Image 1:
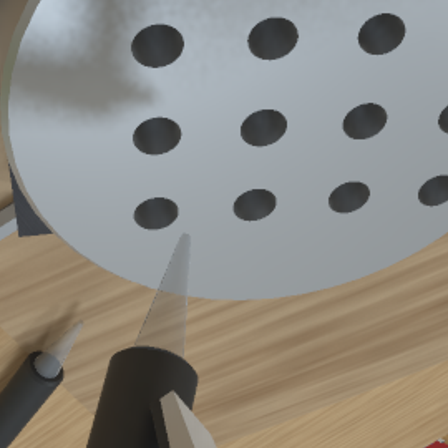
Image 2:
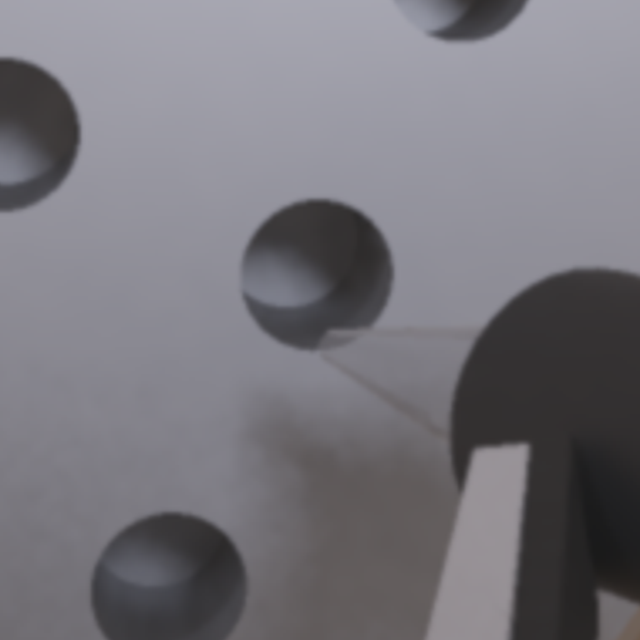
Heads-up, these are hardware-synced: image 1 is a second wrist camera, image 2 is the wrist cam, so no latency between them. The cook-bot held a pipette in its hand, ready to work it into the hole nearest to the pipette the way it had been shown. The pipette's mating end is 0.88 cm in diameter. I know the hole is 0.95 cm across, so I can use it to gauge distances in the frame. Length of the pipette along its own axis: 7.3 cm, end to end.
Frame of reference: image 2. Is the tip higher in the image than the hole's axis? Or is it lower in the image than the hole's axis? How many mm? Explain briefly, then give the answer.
Tip at (333, 346), hole at (317, 274)
Gap along the axis ≈ 28.3 mm
Pushed straight in, it lands at (295, 291)
Its miss has a component of 15.8 px down in the image
Scale that way ≈ 16.16 px/mm
Offset = 15.8 / 16.16 = 1.0 mm
Final answer: Lower, 1.0 mm
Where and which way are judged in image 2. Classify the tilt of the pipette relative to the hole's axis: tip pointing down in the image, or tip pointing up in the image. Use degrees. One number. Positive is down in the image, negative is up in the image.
-1
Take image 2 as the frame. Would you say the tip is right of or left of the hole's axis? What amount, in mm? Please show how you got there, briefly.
Tip at (333, 346), hole at (317, 274)
Gap along the axis ≈ 28.3 mm
Pushed straight in, it lands at (295, 291)
Its miss has a component of 21.8 px left
Scale that way ≈ 16.3 px/mm
Offset = 21.8 / 16.3 = 1.3 mm
Final answer: Left, 1.3 mm
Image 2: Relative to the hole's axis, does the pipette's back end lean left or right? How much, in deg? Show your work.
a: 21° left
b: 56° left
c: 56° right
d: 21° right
Tip at (333, 346)
30 mm back along its center line: (623, 430)
If it were straight, that would be at (390, 429)
The difference has a component of 239.9 px right
At about 22.24 px/mm, that's 239.9 / 22.24 = 10.8 mm
Its back end leans asin(10.8 / 30) = 21° that way, so its tip points left
Final answer: d
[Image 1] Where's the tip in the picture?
(185, 236)
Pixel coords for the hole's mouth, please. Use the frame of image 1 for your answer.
(157, 136)
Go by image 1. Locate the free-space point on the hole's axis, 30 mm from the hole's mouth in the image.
(182, 250)
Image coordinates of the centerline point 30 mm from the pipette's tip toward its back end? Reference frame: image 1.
(148, 392)
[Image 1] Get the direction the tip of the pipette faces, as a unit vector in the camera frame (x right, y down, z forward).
[0.25, -0.83, 0.50]
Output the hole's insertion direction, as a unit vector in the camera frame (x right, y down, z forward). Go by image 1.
[-0.08, -0.77, 0.64]
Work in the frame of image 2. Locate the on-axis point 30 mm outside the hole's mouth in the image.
(361, 331)
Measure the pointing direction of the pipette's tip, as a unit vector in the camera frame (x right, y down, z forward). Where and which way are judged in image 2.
[-0.57, -0.01, 0.82]
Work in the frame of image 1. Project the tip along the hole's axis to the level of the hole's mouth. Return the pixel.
(161, 130)
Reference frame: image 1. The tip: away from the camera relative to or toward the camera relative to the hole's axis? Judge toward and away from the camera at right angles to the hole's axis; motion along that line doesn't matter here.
Toward
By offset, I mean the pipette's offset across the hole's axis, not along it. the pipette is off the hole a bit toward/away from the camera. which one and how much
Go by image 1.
toward, 1.3 mm
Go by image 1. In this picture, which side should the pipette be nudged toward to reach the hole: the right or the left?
It should be nudged toward the left.
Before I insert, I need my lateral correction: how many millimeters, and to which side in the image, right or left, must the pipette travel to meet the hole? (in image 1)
1.0 mm, left
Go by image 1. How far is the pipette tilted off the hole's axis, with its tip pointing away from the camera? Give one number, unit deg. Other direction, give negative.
-4
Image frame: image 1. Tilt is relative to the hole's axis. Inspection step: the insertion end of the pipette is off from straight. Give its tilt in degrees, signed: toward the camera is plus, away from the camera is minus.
4°
